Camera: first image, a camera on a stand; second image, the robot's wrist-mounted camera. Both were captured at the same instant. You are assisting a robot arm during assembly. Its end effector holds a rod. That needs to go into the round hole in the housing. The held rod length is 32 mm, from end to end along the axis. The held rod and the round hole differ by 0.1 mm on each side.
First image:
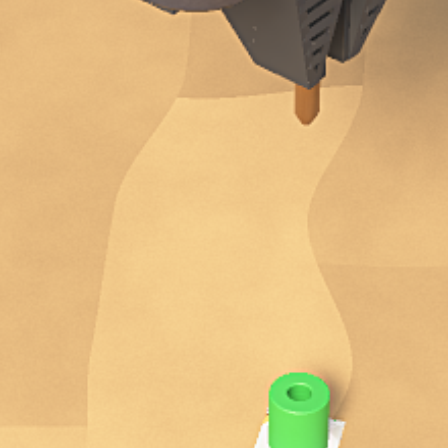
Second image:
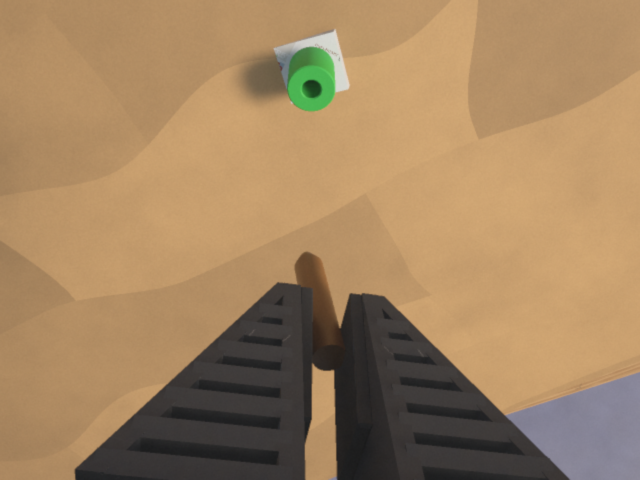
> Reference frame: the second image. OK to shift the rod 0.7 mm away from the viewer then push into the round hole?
Not yet. That move goes the wrong way. Swing the rod's tail end 7.9° to the left and 4.6° away from the viewer, pivoting on its tip. Shift the rod 0.7 mm toward the viewer. Then guide it straight in.
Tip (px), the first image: (306, 121)
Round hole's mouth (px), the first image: (299, 391)
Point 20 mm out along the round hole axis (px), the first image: (301, 333)
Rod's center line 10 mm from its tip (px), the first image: (307, 92)
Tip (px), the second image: (306, 257)
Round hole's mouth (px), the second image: (311, 89)
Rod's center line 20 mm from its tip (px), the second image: (319, 315)
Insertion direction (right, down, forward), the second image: [0.00, -0.60, 0.80]
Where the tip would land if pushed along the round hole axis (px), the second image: (310, 91)
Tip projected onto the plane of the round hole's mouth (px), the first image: (297, 390)
